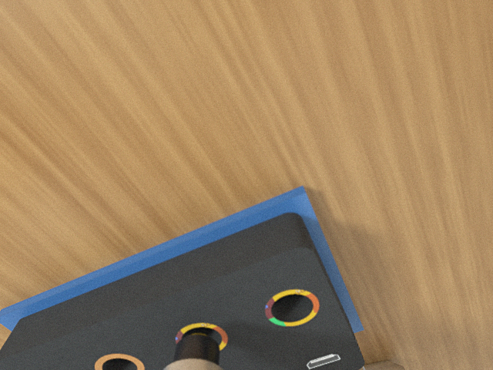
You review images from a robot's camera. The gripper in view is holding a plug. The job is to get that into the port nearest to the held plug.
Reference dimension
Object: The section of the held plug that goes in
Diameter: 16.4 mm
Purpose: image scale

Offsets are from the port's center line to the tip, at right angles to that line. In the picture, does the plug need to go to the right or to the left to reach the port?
It needs to go to the right.

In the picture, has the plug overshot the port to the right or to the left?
It has overshot to the left.

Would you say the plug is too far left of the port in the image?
Yes

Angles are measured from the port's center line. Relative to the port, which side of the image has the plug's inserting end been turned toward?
Right

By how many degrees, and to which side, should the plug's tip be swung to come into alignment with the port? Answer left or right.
2 degrees, left

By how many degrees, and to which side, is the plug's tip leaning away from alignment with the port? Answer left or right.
2 degrees, right

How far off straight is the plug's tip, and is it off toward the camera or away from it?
2°, away from the camera

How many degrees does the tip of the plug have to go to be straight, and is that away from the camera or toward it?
2°, toward the camera

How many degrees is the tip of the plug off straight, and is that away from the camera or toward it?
2°, away from the camera

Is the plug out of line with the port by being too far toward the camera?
Yes

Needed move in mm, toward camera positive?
-9.9 mm
